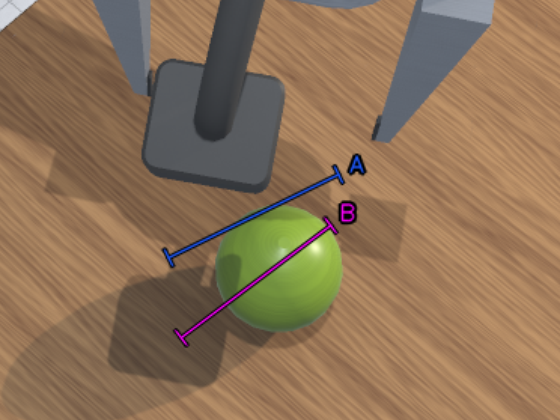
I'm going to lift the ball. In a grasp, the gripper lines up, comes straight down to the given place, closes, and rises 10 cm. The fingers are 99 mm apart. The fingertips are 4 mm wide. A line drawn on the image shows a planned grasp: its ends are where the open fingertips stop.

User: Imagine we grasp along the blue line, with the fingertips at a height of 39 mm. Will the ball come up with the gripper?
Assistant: No
